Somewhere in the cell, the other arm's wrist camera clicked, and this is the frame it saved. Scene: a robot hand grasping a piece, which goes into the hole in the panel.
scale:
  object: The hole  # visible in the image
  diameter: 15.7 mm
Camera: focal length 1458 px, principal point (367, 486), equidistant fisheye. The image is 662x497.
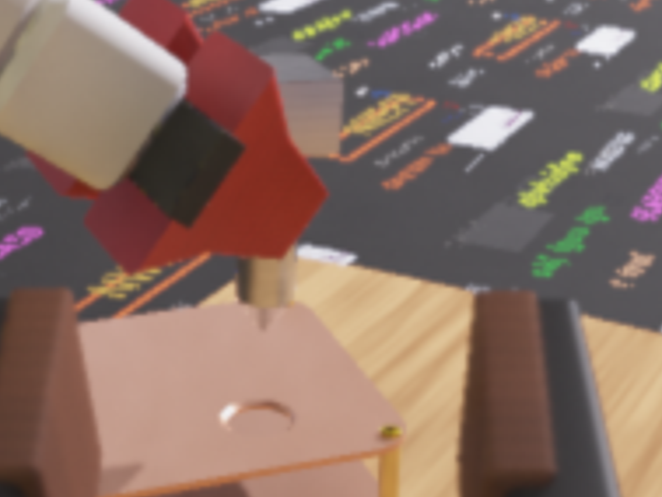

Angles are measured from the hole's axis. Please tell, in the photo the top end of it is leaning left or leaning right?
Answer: right

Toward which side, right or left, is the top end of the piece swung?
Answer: right

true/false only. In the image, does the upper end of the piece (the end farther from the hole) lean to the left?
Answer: false

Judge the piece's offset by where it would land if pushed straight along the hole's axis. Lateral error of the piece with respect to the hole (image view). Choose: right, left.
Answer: Right

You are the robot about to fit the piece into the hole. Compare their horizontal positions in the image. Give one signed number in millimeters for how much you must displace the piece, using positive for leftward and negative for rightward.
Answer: +1.3 mm
